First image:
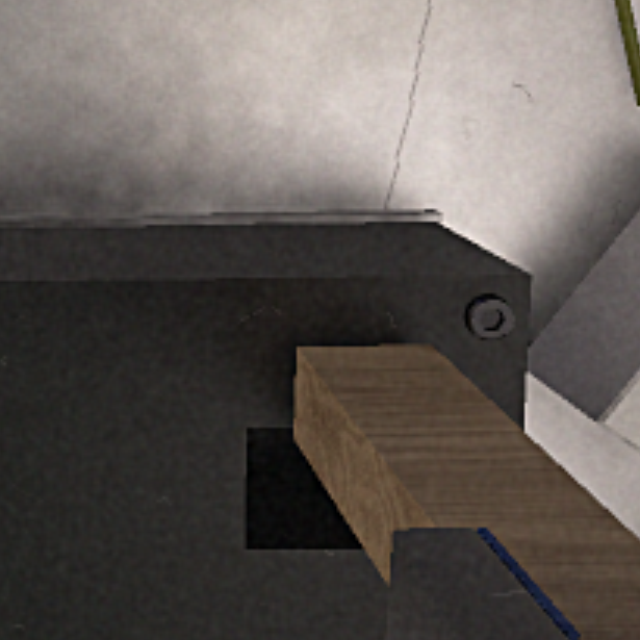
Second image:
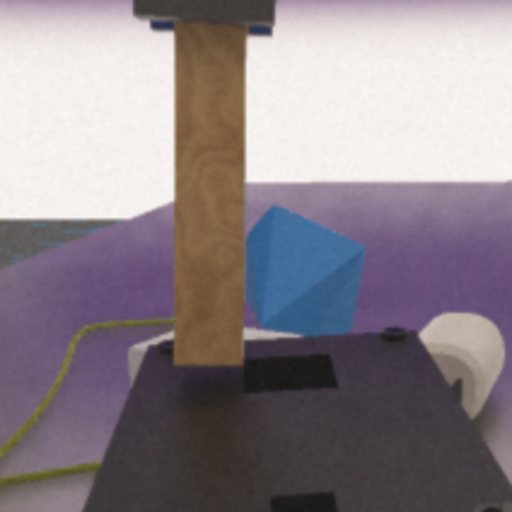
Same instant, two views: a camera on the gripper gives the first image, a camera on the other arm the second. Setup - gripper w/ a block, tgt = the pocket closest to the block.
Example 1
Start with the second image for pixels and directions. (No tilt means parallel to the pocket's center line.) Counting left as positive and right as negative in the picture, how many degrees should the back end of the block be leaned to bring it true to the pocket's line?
3°

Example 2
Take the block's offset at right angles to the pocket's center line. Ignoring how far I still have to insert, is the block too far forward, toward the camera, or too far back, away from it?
It's too far back.

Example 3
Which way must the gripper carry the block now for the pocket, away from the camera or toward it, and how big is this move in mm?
Toward the camera, 3 mm.

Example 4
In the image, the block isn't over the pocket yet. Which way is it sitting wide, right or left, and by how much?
Left, 15 mm

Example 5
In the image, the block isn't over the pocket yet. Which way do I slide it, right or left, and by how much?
Right, 15 mm

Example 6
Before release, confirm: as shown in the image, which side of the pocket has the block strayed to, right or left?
Left
